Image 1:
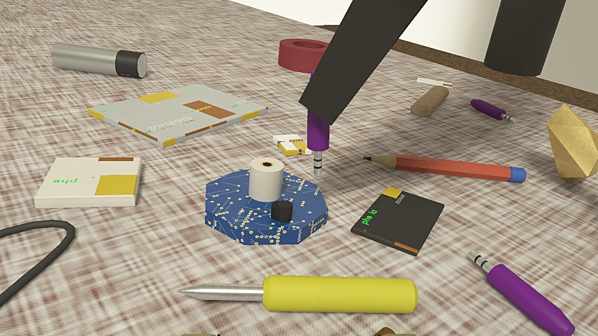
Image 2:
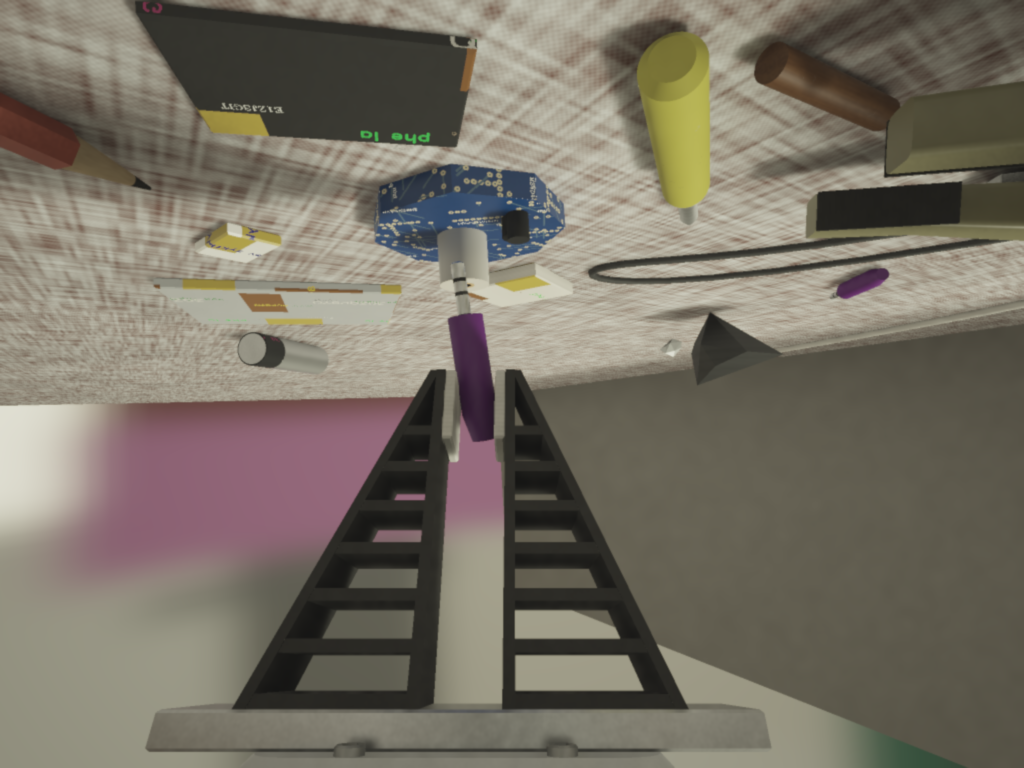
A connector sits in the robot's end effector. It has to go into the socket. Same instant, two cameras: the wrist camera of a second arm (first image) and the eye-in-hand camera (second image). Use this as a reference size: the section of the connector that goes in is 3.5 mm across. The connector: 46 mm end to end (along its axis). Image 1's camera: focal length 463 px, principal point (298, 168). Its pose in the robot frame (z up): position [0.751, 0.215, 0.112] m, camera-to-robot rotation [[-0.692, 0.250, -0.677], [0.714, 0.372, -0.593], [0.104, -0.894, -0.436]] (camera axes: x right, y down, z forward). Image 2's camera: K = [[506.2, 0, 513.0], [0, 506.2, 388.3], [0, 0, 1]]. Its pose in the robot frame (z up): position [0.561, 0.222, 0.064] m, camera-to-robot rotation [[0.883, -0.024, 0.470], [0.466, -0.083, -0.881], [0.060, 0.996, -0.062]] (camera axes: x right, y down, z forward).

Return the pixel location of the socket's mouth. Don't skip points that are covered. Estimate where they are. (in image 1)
(267, 164)

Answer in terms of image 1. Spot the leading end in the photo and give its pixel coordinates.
(317, 175)

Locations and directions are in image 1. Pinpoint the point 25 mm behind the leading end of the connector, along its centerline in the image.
(318, 122)

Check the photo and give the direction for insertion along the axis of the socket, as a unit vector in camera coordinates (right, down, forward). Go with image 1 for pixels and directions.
[-0.10, 0.89, 0.44]

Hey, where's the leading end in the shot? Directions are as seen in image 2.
(456, 262)

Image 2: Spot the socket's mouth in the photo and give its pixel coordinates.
(464, 285)

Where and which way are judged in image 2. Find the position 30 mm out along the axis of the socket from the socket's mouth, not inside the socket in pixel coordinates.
(470, 383)

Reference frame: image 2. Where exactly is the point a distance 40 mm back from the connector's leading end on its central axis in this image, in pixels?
(480, 415)

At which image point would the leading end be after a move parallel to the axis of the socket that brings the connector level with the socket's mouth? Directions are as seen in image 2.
(456, 261)

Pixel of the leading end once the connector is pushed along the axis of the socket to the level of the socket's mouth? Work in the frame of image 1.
(317, 175)

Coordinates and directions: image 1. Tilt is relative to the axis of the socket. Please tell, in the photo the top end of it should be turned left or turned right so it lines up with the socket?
right

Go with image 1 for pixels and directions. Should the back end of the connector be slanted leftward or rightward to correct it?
It should be slanted rightward.

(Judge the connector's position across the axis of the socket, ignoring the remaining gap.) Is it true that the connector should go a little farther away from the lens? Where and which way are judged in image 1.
Yes

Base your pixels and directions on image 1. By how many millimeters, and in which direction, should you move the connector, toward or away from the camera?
5.9 mm away from the camera

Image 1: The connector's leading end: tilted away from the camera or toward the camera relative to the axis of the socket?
Away

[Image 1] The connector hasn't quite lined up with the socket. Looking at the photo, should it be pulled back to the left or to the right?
It should be pulled back to the left.

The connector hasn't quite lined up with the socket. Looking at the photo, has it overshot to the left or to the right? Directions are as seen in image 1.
It has overshot to the right.

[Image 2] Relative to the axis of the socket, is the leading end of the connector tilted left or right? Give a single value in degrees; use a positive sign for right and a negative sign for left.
-6

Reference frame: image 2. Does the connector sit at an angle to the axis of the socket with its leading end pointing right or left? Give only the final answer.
Left
